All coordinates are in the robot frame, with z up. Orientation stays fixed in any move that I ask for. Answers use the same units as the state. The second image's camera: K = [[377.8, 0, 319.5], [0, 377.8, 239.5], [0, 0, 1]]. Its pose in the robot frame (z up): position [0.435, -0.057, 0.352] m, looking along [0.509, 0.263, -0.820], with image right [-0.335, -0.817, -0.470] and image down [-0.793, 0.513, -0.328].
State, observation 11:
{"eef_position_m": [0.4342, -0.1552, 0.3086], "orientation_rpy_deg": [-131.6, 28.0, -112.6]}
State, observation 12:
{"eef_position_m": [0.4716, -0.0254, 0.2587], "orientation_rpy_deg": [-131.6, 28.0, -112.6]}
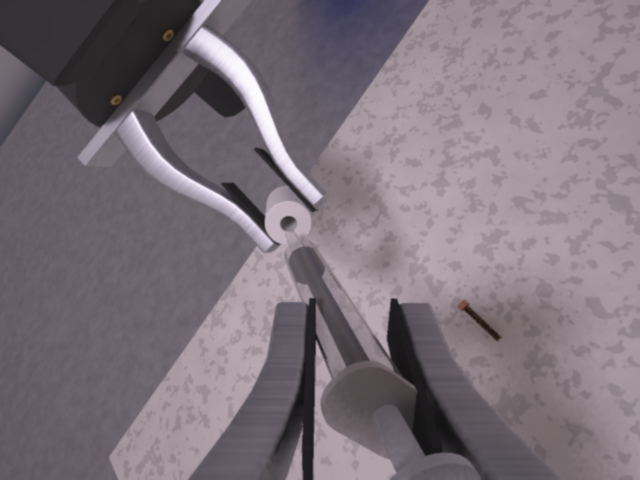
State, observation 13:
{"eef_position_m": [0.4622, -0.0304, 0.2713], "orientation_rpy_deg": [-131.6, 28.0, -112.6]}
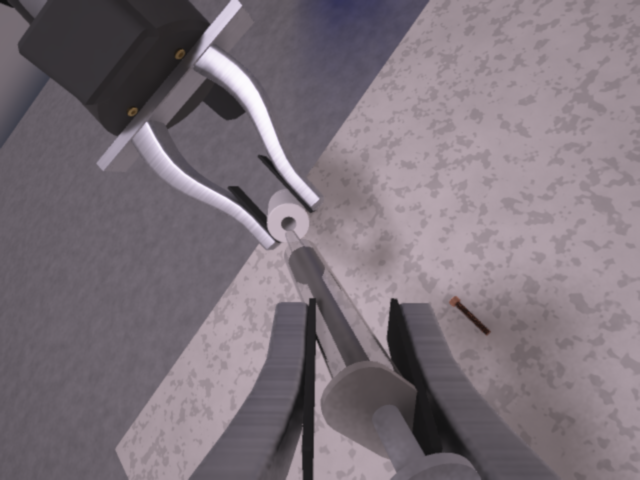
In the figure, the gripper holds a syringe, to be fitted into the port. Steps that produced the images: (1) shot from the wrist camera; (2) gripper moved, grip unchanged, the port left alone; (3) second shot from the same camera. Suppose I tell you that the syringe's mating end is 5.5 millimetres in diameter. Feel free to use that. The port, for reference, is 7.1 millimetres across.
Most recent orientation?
[-131.6, 28.0, -112.6]
